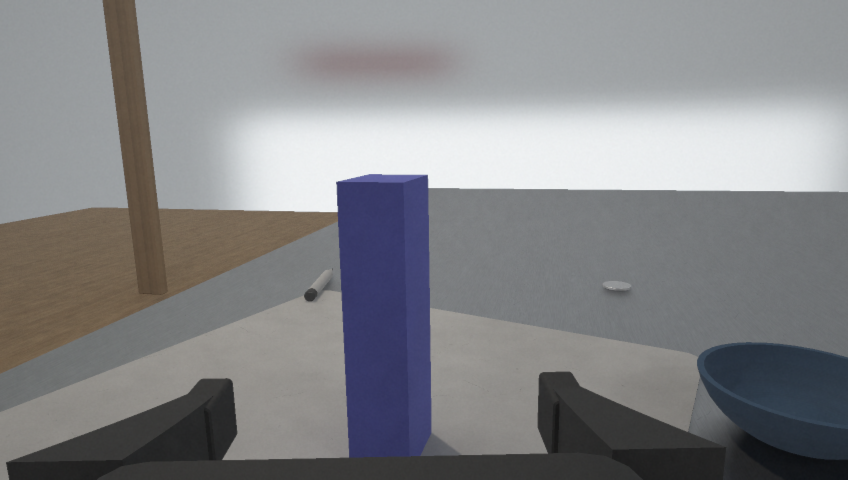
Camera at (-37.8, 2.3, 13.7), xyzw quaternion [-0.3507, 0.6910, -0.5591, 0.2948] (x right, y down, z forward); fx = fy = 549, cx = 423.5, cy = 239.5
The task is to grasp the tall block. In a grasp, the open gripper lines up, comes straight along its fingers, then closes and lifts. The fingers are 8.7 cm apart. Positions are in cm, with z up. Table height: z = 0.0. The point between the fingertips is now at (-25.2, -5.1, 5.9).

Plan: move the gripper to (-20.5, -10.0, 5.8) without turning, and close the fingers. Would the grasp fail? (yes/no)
no

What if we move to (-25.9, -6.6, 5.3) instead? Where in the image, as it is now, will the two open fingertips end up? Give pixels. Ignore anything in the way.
(294, 420) and (588, 414)

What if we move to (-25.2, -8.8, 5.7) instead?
(350, 376) and (616, 371)

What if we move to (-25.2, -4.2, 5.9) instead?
(200, 417) and (513, 411)

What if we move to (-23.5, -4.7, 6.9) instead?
(202, 357) and (488, 352)
